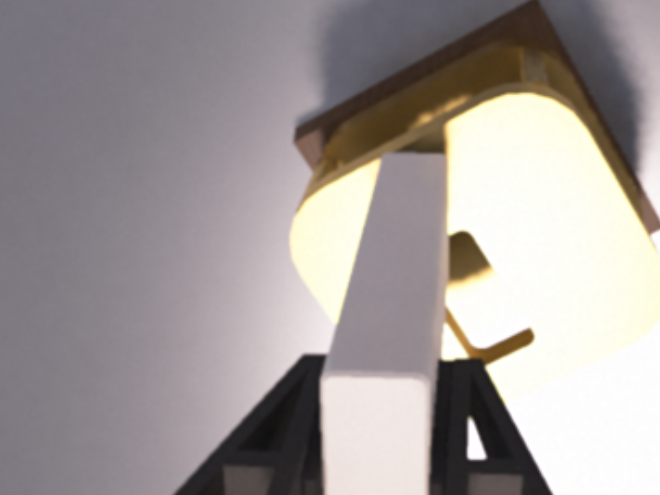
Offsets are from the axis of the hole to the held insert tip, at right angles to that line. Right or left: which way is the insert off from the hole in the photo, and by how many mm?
Left, 12.6 mm
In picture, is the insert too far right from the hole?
No
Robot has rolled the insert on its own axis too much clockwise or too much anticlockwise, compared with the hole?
clockwise
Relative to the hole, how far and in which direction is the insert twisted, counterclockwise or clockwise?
It's twisted 30.8° clockwise.
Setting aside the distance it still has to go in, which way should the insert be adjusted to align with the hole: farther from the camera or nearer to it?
Farther
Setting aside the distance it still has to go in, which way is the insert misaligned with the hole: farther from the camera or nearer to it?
Nearer
